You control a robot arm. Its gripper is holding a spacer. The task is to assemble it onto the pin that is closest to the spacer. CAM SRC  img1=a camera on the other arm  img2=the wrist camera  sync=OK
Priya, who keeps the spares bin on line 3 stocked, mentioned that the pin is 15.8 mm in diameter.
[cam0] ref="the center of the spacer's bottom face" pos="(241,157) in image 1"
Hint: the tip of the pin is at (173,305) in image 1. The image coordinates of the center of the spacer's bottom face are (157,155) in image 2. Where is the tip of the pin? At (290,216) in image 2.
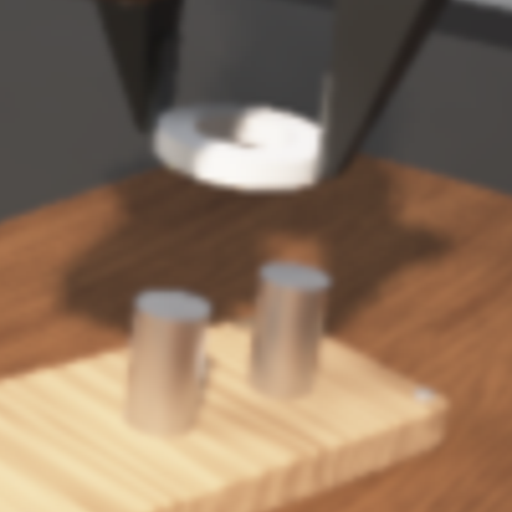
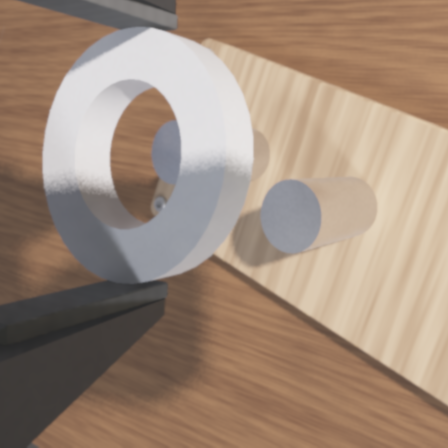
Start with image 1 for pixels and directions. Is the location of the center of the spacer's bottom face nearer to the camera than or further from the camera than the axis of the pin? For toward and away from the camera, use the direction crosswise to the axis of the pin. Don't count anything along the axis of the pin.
Nearer
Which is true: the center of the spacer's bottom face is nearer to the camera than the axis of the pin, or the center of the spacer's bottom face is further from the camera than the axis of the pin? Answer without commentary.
Nearer
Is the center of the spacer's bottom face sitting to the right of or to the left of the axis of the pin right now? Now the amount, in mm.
10.5 mm right
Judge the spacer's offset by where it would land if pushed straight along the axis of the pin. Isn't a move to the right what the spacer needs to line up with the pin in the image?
No
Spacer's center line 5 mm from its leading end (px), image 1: (244,133)
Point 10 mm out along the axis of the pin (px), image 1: (178,261)
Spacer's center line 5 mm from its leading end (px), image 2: (127,153)
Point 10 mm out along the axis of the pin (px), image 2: (259,220)
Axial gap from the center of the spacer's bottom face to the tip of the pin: 35.9 mm
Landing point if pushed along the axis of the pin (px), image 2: (299,158)
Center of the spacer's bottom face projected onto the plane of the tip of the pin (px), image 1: (221,324)
